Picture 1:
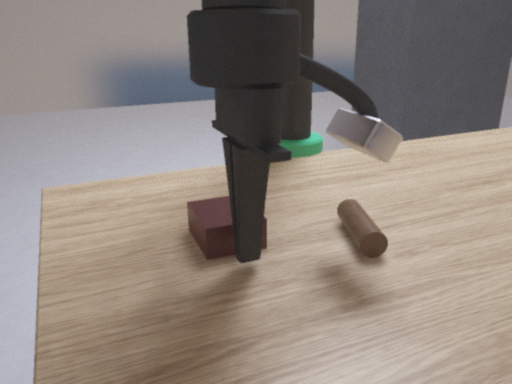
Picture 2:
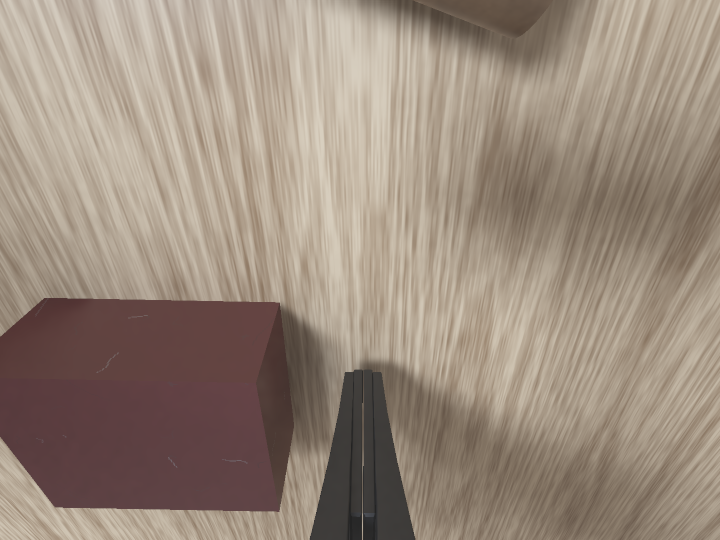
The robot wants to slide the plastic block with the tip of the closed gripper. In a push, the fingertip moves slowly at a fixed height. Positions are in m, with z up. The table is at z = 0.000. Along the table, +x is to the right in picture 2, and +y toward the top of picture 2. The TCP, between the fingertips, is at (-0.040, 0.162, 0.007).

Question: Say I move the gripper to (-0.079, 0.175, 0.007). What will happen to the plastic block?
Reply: It slides, and turns counterclockwise by about 10° (seen from above).
